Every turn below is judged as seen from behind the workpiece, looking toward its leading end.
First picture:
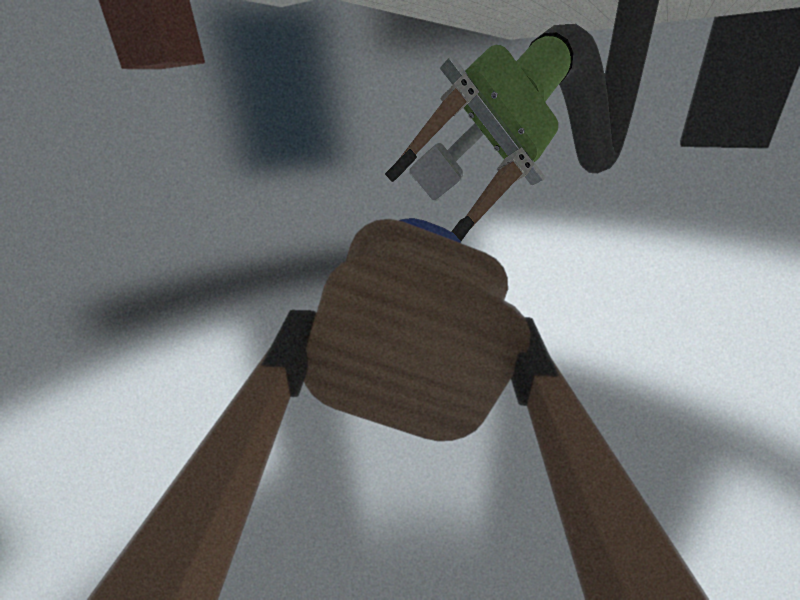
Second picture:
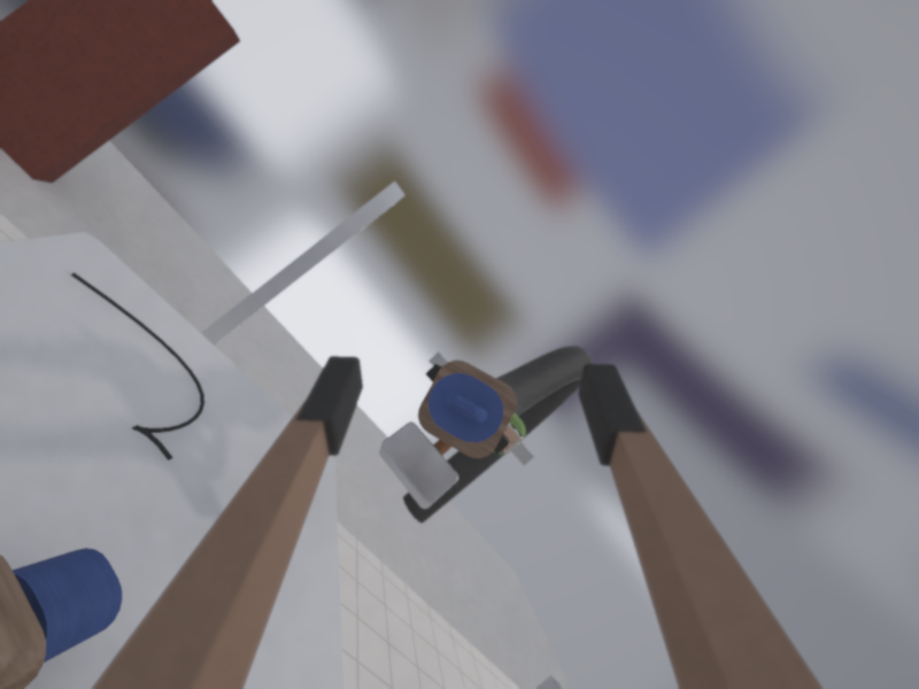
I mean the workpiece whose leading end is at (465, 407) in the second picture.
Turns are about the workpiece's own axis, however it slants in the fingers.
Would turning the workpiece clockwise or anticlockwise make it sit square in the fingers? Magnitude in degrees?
Anticlockwise, 19°
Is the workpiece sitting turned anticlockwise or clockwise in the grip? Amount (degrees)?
Clockwise, 19°
